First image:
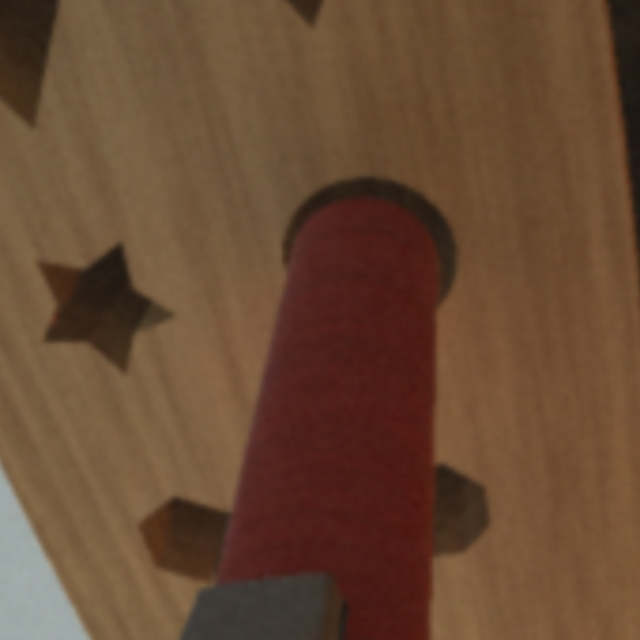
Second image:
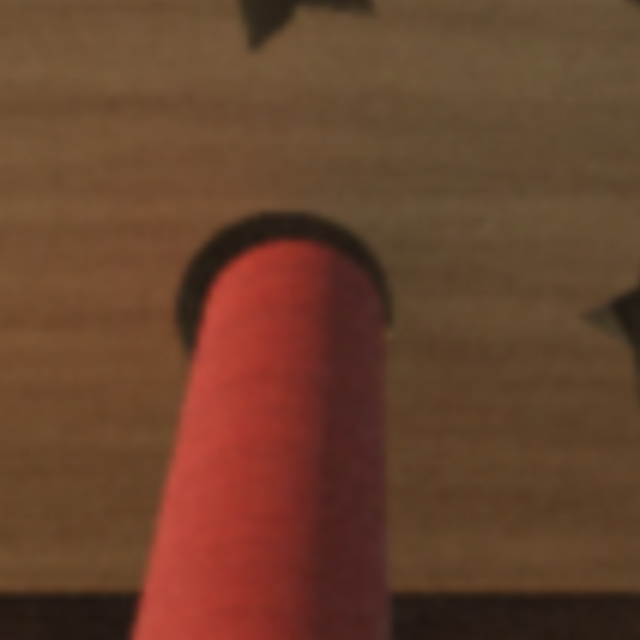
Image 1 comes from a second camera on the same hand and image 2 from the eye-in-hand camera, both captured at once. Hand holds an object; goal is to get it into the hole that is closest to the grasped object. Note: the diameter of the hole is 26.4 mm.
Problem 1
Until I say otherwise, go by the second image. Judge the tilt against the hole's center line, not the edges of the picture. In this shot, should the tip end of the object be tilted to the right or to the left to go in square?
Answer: It should be tilted to the left.
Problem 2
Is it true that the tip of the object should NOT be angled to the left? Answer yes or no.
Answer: no
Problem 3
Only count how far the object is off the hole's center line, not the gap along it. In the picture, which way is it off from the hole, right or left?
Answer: right
